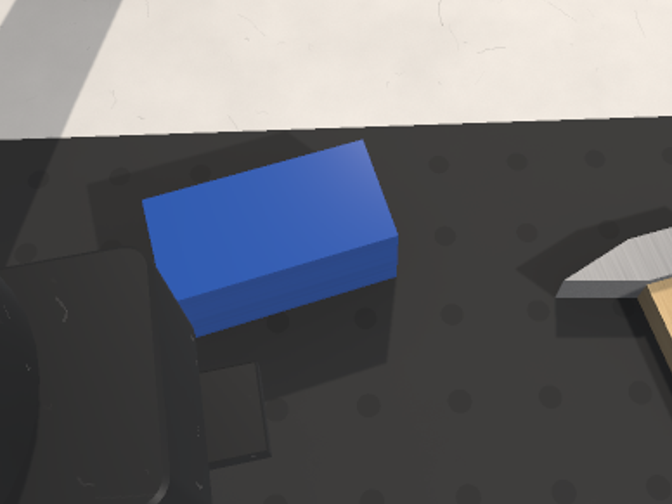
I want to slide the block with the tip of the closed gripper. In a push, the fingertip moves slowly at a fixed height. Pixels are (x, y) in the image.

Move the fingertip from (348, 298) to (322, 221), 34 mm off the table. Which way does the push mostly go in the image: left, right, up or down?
up

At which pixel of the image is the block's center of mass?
(275, 240)

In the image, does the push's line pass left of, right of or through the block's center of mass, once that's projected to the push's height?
Right of it

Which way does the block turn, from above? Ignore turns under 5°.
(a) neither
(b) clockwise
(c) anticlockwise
c
